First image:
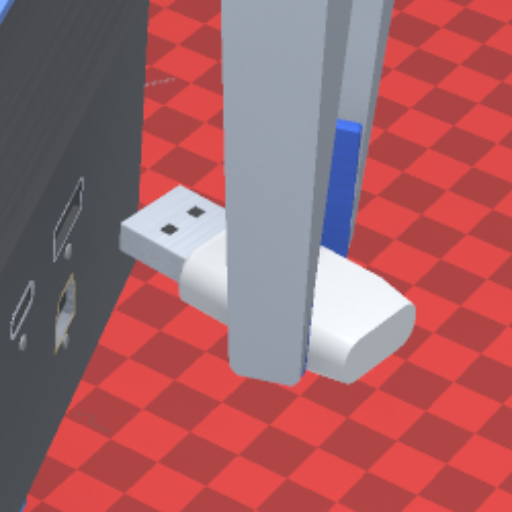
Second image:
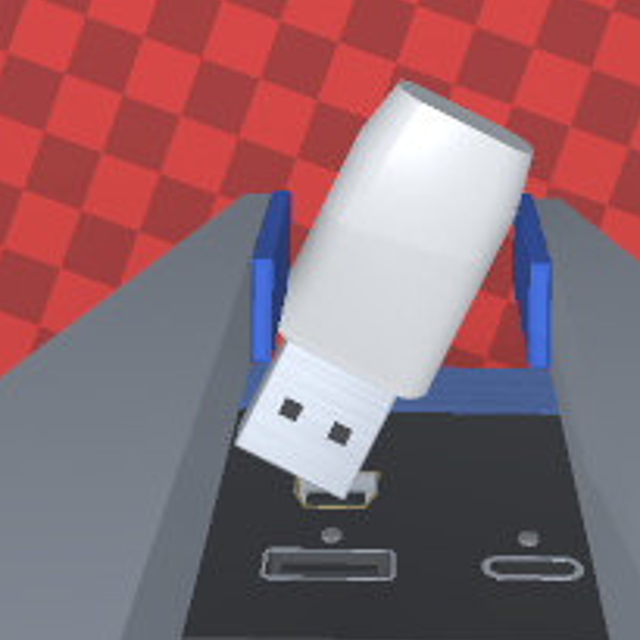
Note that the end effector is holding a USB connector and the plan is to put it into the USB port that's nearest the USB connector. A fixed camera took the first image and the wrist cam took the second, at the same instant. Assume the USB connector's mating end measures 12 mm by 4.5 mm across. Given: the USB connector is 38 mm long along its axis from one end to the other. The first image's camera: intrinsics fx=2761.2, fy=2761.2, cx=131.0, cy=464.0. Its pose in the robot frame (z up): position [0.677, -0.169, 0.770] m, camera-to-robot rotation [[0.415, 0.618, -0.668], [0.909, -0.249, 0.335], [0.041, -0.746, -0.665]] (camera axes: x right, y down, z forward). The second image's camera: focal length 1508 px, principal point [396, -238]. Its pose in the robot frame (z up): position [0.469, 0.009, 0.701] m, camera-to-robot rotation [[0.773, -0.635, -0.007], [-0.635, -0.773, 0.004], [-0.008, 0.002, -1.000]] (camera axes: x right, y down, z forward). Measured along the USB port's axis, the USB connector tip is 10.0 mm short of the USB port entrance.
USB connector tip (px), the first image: [149, 216]
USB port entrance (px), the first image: [67, 219]
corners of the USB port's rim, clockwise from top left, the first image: [81, 177], [80, 207], [53, 261], [54, 231]
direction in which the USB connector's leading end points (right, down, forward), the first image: [-0.75, -0.46, 0.48]
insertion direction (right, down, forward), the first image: [-0.96, -0.21, 0.18]
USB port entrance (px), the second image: [328, 564]
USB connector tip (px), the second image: [290, 462]
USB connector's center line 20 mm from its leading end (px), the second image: [382, 282]
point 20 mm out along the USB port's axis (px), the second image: [331, 361]
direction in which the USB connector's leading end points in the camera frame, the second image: [-0.45, 0.89, 0.02]
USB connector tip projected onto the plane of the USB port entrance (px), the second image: [289, 564]
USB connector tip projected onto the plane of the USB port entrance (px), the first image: [76, 202]

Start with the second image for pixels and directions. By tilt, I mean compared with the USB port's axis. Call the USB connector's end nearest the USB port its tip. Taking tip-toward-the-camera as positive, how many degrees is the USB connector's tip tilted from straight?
-2 degrees

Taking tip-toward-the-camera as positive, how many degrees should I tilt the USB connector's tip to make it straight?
2 degrees

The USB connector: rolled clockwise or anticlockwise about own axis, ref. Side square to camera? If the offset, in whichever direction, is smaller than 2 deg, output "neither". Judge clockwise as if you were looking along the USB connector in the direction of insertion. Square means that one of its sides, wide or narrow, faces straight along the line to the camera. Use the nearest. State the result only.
anticlockwise

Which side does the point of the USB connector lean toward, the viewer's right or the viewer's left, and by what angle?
The viewer's left, 26°

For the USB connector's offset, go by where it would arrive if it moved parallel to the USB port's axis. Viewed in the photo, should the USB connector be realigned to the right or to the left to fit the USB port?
Right

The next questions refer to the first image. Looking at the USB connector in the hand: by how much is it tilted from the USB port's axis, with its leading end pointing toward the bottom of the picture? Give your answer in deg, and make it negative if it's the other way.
-15
